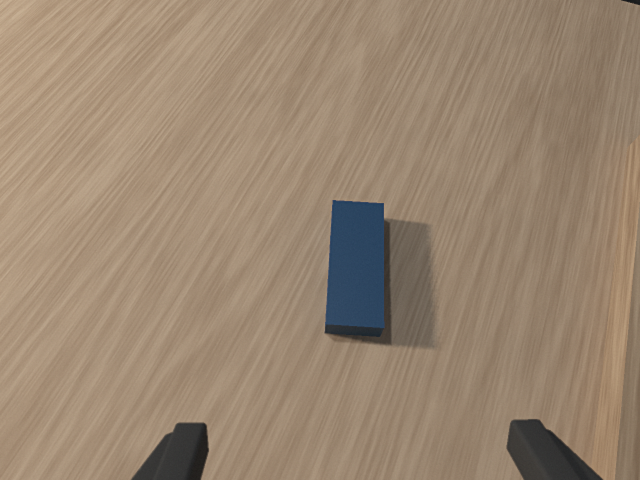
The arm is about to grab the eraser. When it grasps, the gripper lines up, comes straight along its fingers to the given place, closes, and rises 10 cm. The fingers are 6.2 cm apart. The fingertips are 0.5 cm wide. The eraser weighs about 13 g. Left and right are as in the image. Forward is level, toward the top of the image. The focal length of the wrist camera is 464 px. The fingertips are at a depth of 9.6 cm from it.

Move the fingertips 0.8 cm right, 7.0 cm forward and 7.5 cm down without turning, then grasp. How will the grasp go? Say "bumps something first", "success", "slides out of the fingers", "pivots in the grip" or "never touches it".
success
